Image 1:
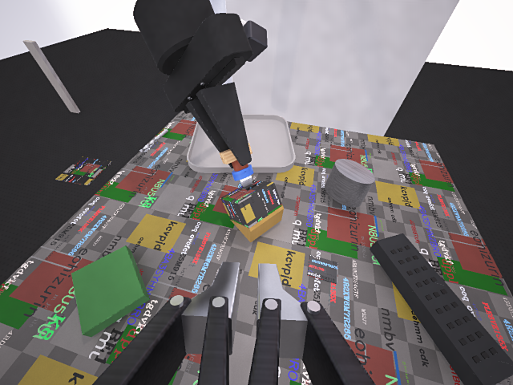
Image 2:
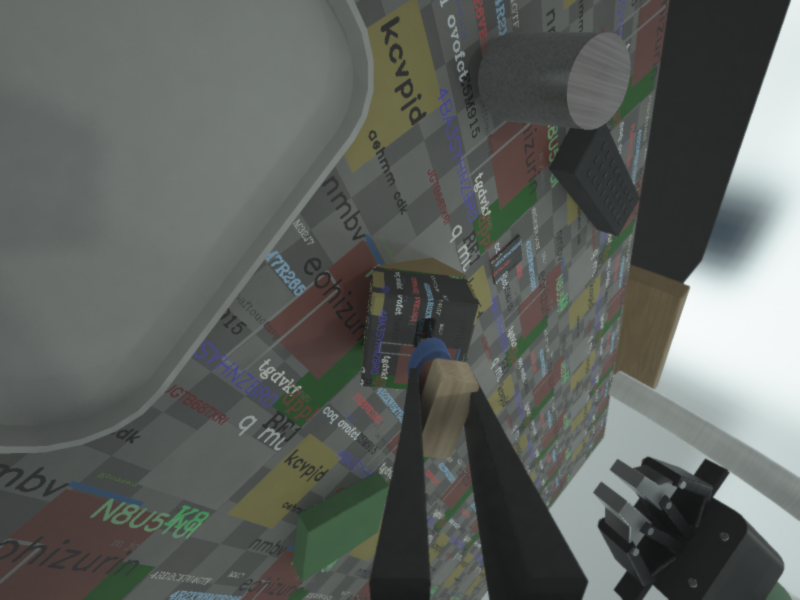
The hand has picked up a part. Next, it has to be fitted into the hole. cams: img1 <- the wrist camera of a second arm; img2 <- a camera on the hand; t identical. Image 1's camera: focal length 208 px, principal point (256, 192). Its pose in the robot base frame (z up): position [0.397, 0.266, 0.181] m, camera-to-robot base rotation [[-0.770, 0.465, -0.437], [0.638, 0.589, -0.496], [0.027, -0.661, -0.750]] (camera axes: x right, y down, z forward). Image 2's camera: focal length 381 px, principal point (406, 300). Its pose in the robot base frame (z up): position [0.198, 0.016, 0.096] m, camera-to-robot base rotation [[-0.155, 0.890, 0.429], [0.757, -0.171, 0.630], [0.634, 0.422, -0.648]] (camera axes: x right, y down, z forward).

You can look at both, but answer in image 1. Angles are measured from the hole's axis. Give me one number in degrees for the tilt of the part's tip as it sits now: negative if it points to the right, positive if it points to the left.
+3°
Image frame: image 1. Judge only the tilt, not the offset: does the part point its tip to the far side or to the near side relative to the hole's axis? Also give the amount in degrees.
3 degrees to the far side
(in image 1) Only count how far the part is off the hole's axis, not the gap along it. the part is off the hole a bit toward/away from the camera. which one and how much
toward, 2 mm
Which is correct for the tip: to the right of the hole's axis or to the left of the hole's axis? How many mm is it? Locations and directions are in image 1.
4 mm left
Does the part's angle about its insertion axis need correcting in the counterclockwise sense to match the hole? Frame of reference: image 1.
Yes.
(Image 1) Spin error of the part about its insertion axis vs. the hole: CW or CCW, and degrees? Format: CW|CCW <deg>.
CW 6
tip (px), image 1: (247, 185)
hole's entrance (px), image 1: (251, 186)
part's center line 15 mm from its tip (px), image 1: (243, 173)
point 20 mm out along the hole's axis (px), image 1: (245, 172)
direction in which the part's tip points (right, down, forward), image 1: [0.30, 0.88, 0.36]
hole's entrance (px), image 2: (424, 334)
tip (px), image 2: (422, 348)
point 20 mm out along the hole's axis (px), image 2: (429, 359)
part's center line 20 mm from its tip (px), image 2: (431, 374)
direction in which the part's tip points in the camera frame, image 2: [-0.14, -0.43, 0.89]
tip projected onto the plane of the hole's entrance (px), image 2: (421, 342)
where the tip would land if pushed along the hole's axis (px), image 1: (248, 188)
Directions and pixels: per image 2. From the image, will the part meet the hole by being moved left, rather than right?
No
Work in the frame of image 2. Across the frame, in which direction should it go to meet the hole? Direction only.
right
